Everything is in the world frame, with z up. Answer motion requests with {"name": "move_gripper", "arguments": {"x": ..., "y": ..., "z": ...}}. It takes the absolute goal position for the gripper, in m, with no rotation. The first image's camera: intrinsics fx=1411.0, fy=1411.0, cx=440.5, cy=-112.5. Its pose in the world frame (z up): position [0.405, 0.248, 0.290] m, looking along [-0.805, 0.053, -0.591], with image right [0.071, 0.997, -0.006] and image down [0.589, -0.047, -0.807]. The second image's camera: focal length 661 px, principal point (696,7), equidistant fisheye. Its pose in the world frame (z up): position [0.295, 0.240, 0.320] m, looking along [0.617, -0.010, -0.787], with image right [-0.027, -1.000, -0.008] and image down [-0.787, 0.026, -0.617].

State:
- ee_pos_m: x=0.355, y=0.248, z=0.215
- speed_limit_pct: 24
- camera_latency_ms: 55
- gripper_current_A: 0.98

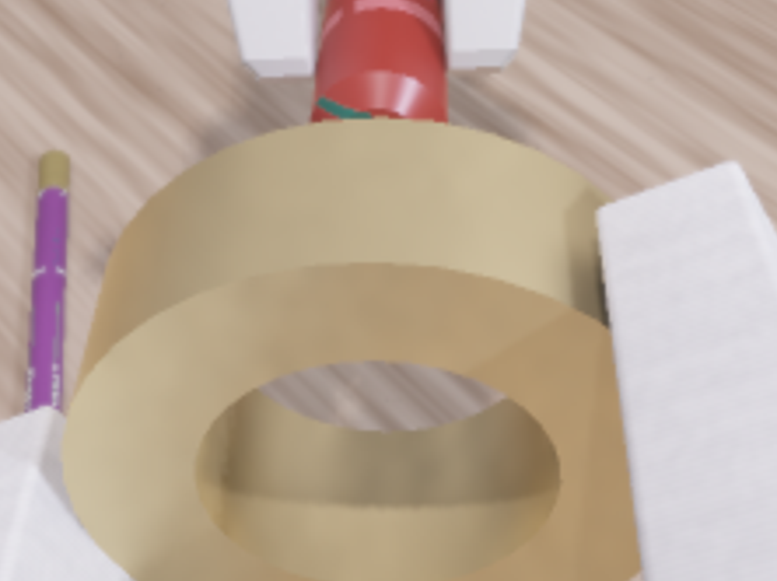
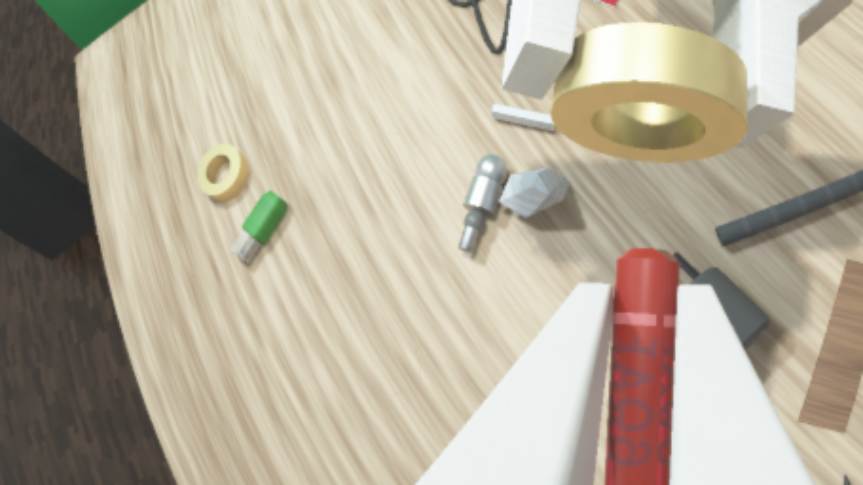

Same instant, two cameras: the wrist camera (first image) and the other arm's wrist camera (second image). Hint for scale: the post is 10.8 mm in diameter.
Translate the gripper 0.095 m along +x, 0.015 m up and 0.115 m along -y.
{"name": "move_gripper", "arguments": {"x": 0.450, "y": 0.133, "z": 0.230}}
